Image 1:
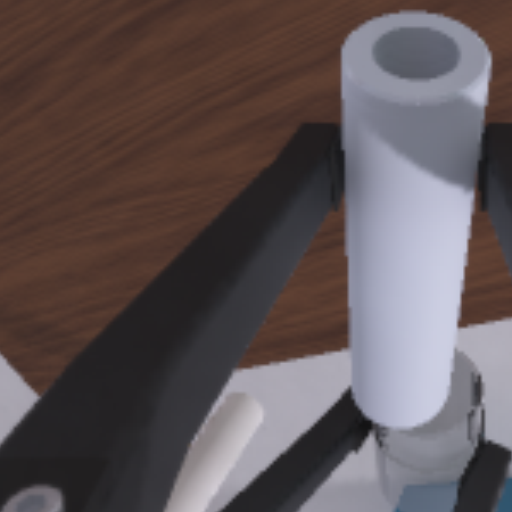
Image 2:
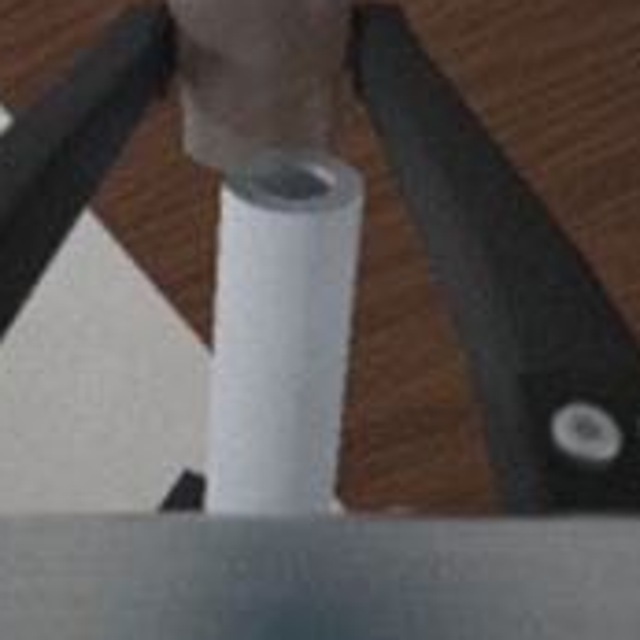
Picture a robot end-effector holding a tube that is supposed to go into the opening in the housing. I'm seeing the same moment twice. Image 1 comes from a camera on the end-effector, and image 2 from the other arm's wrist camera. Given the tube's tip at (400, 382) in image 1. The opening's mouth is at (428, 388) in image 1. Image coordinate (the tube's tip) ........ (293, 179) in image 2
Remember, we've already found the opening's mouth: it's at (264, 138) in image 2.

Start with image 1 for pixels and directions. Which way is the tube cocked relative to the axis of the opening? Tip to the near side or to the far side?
far side
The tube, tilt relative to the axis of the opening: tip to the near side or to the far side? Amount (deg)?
4° to the far side
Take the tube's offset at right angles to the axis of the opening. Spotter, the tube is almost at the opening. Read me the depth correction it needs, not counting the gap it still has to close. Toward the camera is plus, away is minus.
-2.0 mm
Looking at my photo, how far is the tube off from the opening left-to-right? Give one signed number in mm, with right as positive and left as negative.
-8.8 mm
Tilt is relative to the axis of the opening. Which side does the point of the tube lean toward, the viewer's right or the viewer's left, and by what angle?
The viewer's left, 3°
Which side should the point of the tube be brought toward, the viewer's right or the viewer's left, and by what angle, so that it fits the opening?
The viewer's right, 3°
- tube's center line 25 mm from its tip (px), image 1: (402, 337)
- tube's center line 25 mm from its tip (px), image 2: (285, 280)
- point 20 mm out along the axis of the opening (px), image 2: (265, 217)
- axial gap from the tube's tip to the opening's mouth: 7.0 mm
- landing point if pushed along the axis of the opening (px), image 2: (293, 151)
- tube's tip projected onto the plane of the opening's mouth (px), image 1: (401, 394)
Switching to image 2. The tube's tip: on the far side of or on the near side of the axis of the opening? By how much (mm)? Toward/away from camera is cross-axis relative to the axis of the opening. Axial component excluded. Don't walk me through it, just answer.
6.4 mm to the near side
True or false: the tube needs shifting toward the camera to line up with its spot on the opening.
False
